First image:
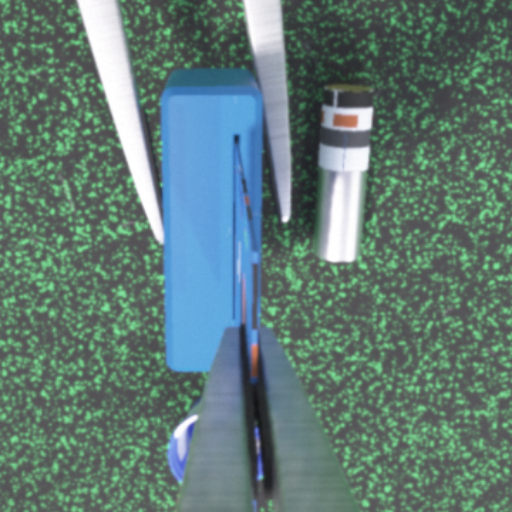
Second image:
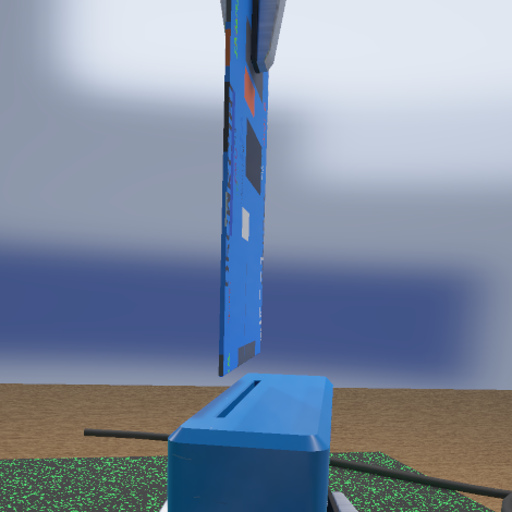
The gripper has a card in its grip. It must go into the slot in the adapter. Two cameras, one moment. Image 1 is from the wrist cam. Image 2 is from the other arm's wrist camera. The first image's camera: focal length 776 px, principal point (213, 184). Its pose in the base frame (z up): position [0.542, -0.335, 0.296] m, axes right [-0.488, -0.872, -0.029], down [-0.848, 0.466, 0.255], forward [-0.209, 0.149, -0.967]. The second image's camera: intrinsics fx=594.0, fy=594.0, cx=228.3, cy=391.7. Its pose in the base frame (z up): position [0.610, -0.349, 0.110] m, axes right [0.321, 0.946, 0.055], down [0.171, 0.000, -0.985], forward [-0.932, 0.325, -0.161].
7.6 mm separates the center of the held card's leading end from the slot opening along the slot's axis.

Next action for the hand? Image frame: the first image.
It's lined up and straight, so slide it straight in.
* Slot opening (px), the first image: (236, 229)
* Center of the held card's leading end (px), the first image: (236, 238)
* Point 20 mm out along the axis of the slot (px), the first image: (238, 253)
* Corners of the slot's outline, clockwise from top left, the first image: (233, 137), (239, 137), (238, 316), (233, 316)
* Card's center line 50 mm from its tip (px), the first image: (244, 314)
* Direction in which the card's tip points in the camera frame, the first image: [0.00, -0.26, 0.97]
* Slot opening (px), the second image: (241, 395)
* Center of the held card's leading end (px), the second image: (243, 362)
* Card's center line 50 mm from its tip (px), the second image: (249, 132)
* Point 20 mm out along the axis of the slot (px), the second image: (244, 308)
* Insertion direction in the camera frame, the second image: [-0.02, 0.99, 0.15]
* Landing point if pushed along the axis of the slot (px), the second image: (242, 395)
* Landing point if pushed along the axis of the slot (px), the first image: (235, 229)
